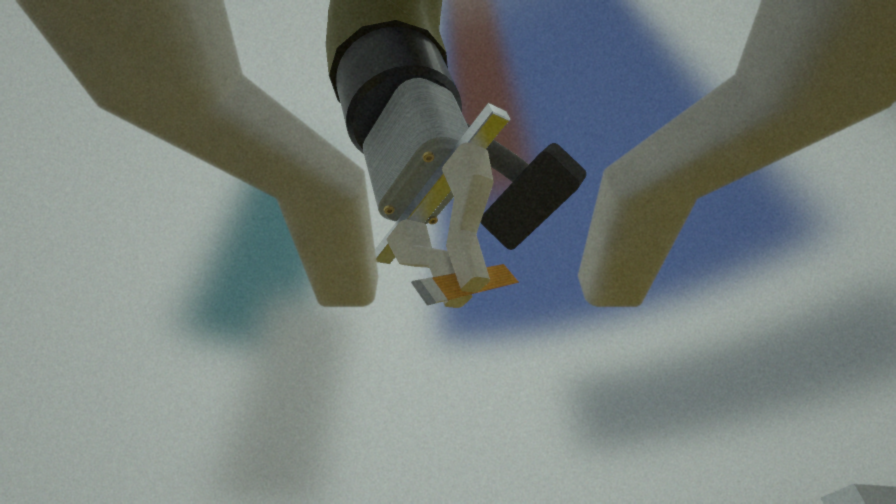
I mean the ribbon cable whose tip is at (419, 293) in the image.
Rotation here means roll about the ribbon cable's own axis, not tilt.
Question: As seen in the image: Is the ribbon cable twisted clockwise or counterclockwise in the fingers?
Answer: Counterclockwise
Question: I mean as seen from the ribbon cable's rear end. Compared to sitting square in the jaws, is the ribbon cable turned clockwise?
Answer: Yes
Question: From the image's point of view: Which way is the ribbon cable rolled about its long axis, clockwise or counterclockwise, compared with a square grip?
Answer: Counterclockwise
